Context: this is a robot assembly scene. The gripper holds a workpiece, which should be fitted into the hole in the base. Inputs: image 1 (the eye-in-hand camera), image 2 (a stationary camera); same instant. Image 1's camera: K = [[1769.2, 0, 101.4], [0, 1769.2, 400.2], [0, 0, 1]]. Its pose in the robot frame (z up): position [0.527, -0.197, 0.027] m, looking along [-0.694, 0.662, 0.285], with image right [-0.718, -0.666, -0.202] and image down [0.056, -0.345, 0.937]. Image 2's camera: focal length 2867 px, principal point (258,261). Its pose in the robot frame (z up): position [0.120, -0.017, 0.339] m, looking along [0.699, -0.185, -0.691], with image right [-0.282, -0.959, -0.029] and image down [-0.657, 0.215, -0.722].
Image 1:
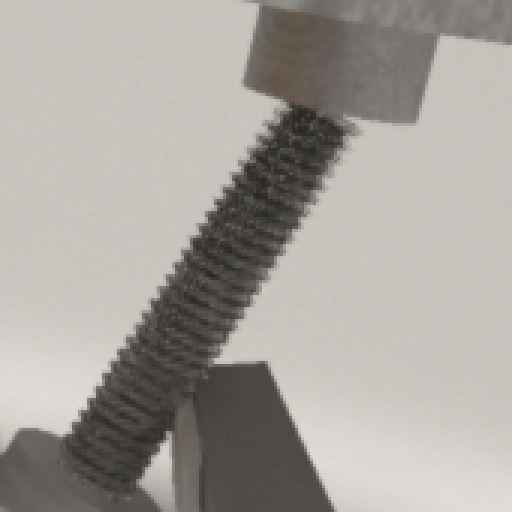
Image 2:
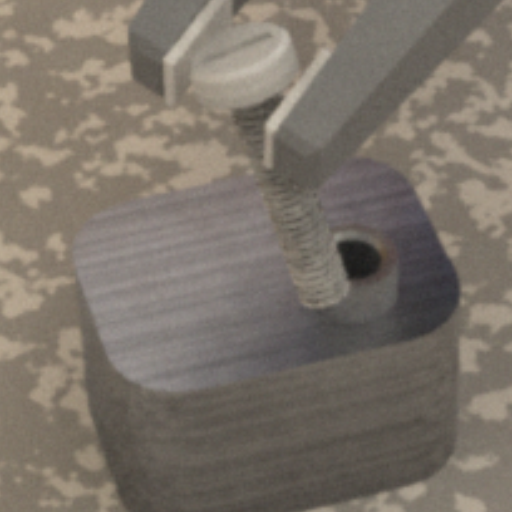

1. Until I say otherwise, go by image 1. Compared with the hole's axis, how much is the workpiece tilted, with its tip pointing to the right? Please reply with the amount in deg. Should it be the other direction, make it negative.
+19.2
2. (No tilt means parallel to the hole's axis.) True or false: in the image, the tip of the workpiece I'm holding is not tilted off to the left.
True
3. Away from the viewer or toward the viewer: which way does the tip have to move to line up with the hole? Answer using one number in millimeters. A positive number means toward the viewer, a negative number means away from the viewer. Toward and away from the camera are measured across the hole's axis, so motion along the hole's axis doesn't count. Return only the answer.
+10.3
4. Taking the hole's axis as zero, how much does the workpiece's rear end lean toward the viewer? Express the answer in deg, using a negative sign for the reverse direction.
+4.4
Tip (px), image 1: (325,106)
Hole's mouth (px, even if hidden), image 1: (329,103)
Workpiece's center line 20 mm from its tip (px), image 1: (197,308)
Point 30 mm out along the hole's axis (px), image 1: (241,464)
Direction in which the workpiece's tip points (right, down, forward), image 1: [0.52, -0.82, -0.23]
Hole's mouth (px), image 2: (351,255)
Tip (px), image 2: (325,293)
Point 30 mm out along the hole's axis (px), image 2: (350,103)
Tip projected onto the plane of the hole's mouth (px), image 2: (325,299)
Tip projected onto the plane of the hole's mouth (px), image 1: (329,90)
